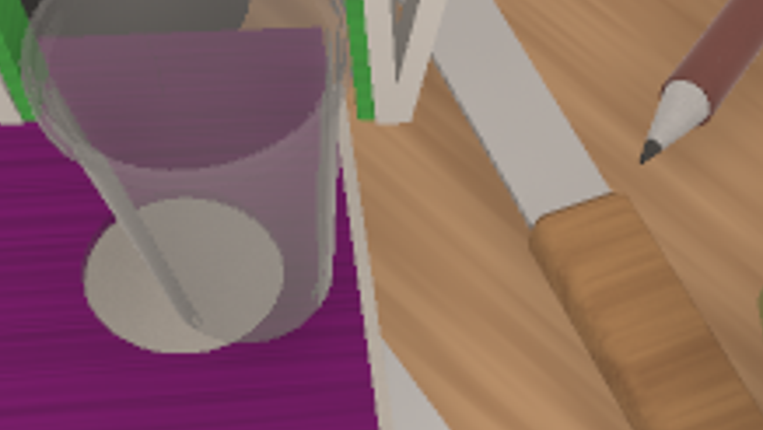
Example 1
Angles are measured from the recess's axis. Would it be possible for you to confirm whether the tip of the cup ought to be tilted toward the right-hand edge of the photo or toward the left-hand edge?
It ought to be tilted toward the left-hand edge.
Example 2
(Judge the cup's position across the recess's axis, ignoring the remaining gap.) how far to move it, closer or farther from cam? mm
farther, 2.6 mm
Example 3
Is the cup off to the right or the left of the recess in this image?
The right
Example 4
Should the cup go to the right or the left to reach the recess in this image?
The left
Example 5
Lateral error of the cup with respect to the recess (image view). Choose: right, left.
Right
